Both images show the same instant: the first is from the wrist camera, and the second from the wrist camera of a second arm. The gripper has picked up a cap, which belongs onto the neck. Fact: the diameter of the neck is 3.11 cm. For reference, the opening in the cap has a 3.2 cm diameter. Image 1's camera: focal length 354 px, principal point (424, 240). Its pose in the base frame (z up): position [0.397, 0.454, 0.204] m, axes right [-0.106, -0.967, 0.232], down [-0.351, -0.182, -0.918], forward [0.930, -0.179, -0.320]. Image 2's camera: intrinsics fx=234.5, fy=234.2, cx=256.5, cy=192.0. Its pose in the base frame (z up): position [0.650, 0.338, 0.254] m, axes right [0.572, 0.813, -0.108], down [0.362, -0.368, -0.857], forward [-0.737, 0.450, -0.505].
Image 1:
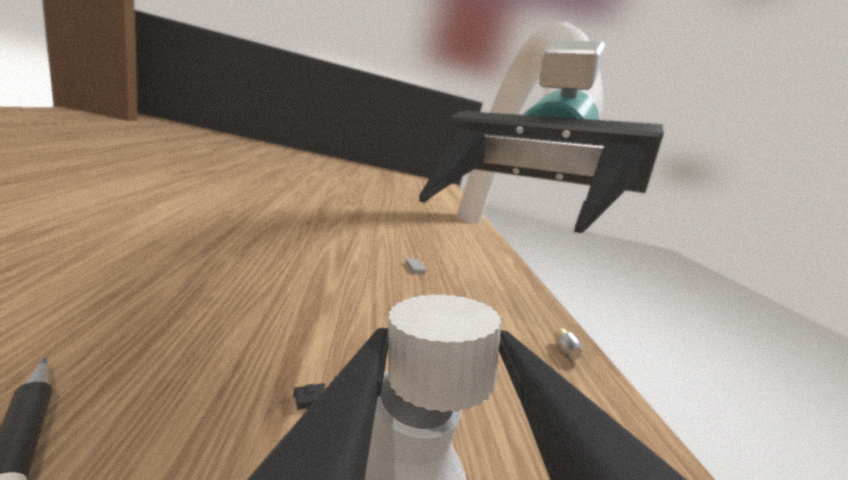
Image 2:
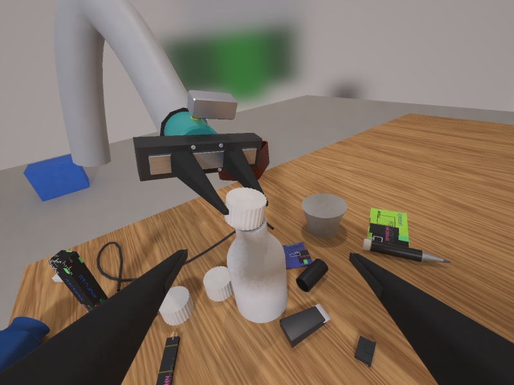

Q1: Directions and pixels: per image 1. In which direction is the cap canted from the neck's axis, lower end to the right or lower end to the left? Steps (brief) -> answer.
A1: Lower end at (441, 375)
20 mm back along its center line: (444, 320)
If it were straight, that would be at (457, 325)
The difference has a component of 14.0 px to the left
At about 3.13 px/mm, that's 14.0 / 3.13 = 4.5 mm
Its top leans asin(4.5 / 20) = 13° that way, so its lower end points to the right
Answer: right

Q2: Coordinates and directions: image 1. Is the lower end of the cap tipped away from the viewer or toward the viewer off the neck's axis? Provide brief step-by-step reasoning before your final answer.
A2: If it were straight, the cap would be seen about 52° from end-on
It's seen about 57° from end-on
Its top leans 57 - 52 = 5° away from the viewer, so its lower end points toward the viewer
Answer: toward

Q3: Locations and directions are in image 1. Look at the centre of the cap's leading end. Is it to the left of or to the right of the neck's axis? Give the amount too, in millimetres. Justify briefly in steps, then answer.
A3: Lower end at (441, 375), neck at (417, 397)
Gap along the axis ≈ 9.3 mm
Pushed straight on, it lands at (435, 396)
Its miss has a component of 16.8 px to the right
Scale that way ≈ 2.95 px/mm
Offset = 16.8 / 2.95 = 5.7 mm
Answer: right, 5.7 mm

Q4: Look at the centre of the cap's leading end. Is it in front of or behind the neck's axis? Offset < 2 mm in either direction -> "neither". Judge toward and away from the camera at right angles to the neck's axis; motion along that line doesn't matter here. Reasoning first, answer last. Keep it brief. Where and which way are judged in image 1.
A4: Image 1: lower end at (441, 375), neck at (417, 397)
Image 2: lower end at (244, 217), neck at (250, 222)
Let g be the gap along the axis, d the offset away from image 1's camera, and s the offset to the right in image 1
s ≈ 5.7 mm
In image 1 it looks 8.9 mm out along the axis: 0.74 g + 0.67 d - 0.02 s = 8.9
In image 2 it looks 4.9 mm out along the axis: 0.8 g - 0.6 d - 0.1 s = 4.9
Solving: g = 9.3 mm, d = 3.2 mm
Answer: behind
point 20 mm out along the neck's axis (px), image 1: (431, 348)
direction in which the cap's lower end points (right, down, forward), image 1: [-0.03, 0.98, 0.21]
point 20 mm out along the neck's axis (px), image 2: (247, 204)
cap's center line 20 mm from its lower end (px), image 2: (246, 199)
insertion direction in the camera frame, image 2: [0.11, 0.86, 0.50]
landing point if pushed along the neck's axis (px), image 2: (245, 225)
